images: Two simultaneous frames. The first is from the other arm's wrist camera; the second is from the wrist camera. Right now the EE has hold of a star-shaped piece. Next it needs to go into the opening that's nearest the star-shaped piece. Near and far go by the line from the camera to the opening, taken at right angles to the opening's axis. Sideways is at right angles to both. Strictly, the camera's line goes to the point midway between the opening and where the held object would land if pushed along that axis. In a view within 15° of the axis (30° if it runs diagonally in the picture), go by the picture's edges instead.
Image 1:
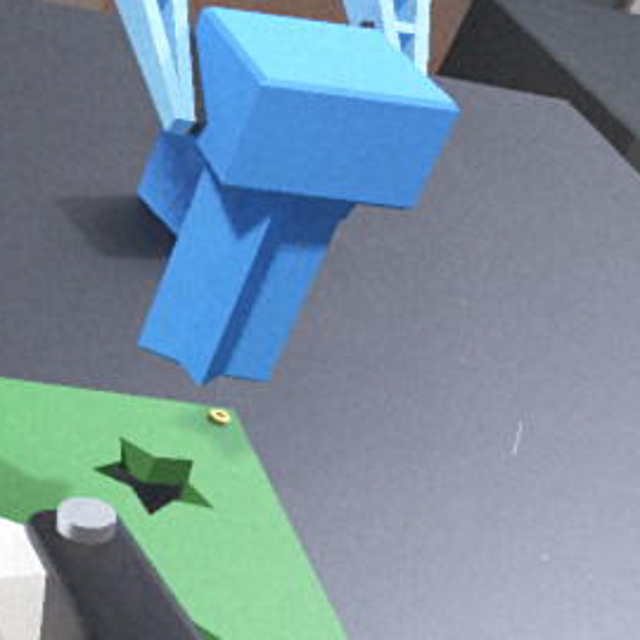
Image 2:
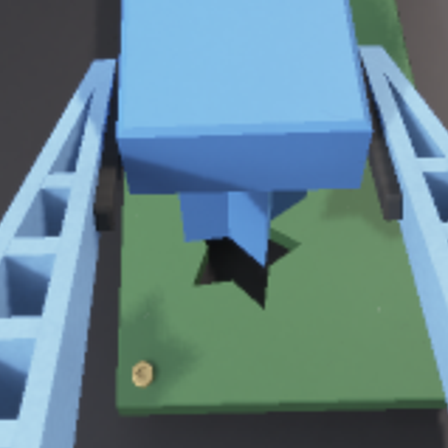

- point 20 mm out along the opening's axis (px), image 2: (238, 210)
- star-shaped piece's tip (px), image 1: (200, 357)
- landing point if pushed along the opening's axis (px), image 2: (242, 256)
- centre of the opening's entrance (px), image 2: (240, 246)
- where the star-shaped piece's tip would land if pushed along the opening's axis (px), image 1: (150, 470)
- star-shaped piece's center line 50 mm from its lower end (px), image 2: (237, 74)
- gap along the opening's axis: 30.0 mm
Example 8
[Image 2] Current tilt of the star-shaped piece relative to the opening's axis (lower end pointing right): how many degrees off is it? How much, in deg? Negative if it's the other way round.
-1
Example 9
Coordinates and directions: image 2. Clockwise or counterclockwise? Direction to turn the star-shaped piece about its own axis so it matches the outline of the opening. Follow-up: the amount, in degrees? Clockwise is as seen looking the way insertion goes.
0°
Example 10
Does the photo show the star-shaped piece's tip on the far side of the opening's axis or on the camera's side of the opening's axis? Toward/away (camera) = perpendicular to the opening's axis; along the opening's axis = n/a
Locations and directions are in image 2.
camera's side
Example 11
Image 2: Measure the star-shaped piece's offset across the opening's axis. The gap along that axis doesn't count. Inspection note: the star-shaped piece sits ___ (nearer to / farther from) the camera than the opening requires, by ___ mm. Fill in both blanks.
Nearer to, 2.2 mm
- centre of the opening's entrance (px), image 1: (153, 477)
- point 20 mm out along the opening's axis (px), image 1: (186, 403)
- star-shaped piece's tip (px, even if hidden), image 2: (238, 201)
